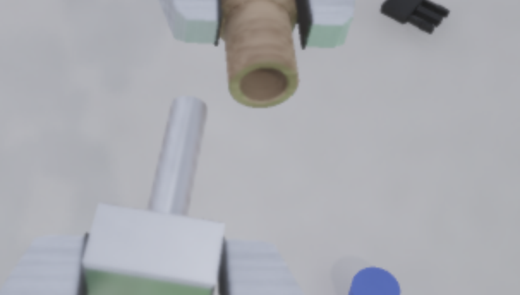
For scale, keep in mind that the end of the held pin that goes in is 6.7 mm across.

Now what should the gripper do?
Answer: Swing the held pin's back end 11° to the right, pivoting on its tip. Move the held pin 1.35 cm to the right and 0.18 cm away from the viewer. Then push it straight in.

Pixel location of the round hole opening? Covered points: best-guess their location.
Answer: (263, 86)

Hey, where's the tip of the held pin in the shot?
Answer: (189, 108)

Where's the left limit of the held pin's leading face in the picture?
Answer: (170, 107)

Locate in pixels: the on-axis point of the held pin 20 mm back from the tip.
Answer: (169, 200)

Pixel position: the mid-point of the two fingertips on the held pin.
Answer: (154, 251)

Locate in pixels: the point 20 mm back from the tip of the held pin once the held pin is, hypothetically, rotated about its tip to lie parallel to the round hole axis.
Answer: (193, 202)

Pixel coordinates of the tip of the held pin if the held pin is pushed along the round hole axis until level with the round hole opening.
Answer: (188, 85)
